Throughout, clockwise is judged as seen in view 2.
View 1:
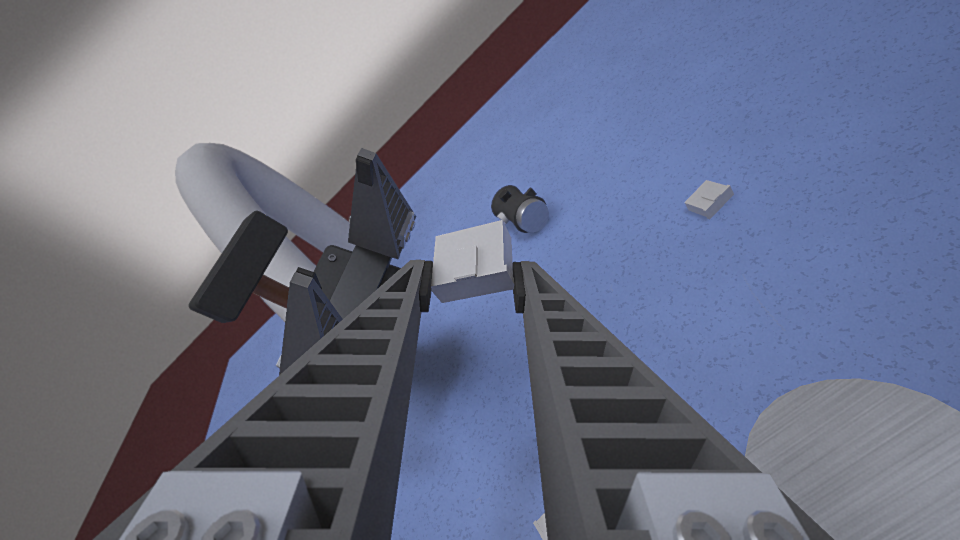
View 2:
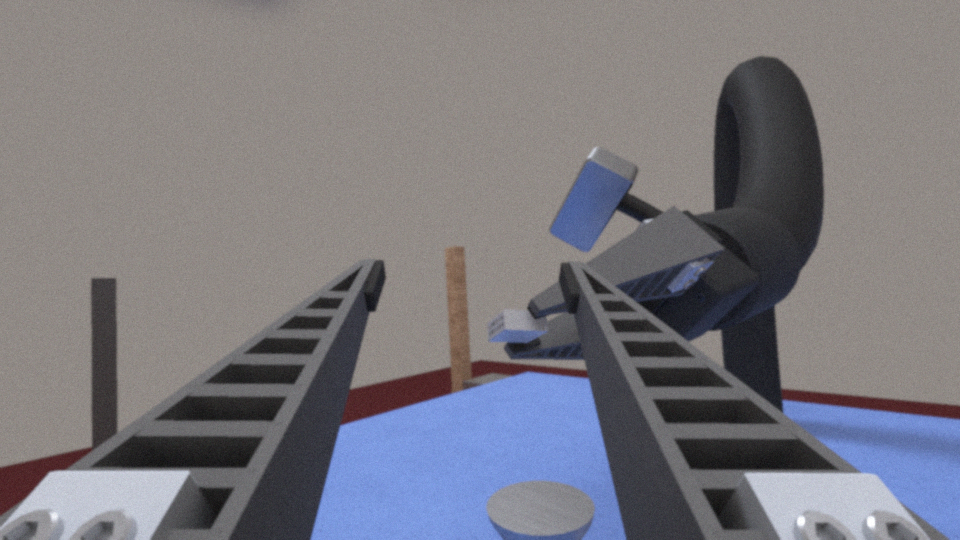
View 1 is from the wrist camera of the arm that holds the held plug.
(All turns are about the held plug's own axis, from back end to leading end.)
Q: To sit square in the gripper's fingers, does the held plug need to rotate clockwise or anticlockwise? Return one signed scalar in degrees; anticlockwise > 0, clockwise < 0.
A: 21.9
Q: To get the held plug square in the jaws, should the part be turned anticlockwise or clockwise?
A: Anticlockwise
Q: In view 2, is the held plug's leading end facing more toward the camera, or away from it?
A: Toward
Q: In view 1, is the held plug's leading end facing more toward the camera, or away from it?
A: Away
